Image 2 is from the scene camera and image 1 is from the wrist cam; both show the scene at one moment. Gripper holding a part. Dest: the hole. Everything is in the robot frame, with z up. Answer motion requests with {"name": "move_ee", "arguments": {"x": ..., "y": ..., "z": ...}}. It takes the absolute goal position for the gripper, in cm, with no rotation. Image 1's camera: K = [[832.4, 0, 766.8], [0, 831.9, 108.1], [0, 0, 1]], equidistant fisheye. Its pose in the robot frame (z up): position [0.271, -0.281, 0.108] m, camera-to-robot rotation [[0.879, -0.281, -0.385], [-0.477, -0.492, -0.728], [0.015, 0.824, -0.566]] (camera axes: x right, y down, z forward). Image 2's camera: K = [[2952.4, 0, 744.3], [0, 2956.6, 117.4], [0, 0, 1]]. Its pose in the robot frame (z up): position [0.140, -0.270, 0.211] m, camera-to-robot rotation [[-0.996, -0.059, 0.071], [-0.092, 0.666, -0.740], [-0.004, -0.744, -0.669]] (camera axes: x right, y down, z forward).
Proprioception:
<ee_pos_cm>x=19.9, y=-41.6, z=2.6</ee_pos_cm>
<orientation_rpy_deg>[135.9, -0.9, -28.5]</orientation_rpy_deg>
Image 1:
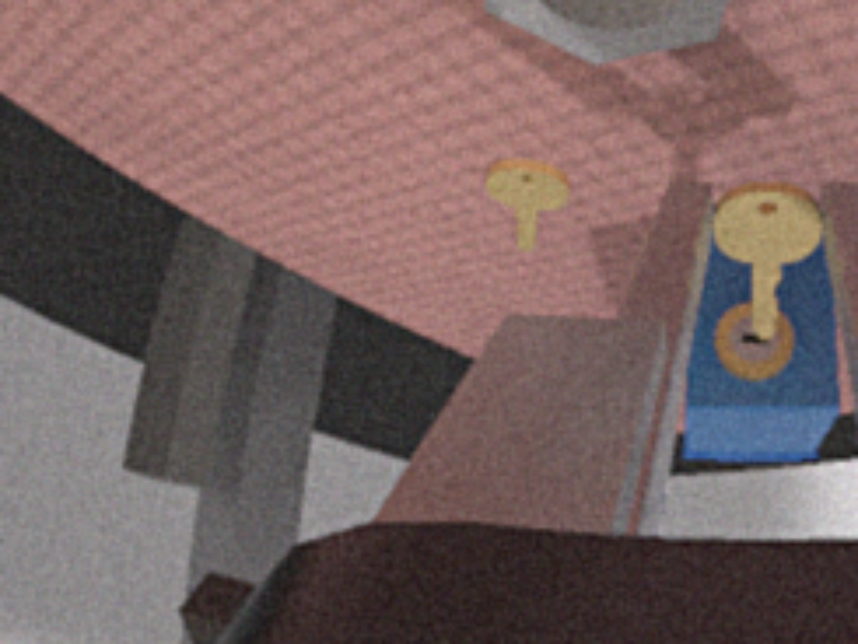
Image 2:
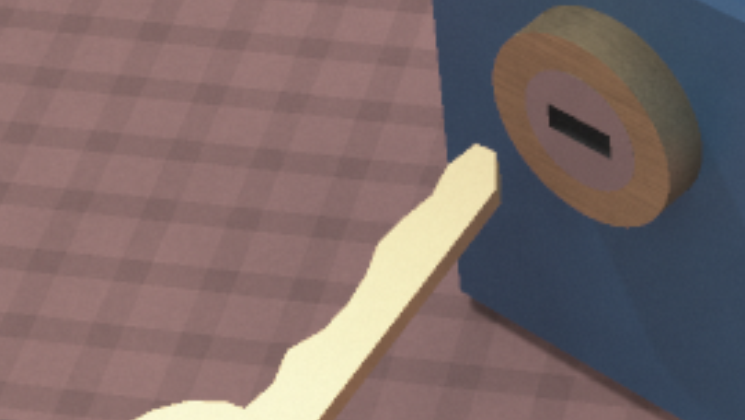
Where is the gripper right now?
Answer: x=19.9, y=-41.6, z=2.6

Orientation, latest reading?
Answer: [135.9, -0.9, -28.5]

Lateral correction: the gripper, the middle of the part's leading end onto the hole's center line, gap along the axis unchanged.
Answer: {"name": "move_ee", "arguments": {"x": 19.7, "y": -41.5, "z": 2.4}}
